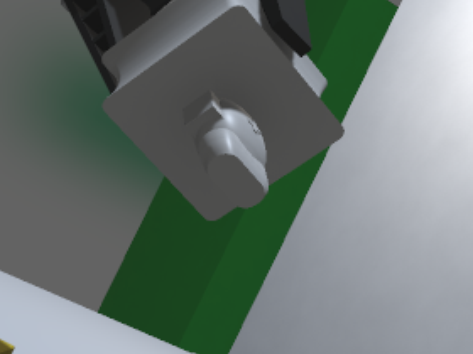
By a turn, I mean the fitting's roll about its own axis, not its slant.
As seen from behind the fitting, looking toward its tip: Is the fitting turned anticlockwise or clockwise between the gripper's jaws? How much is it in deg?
Anticlockwise, 4°
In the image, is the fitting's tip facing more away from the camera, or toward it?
Toward
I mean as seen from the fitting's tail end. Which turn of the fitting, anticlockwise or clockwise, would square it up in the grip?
Clockwise
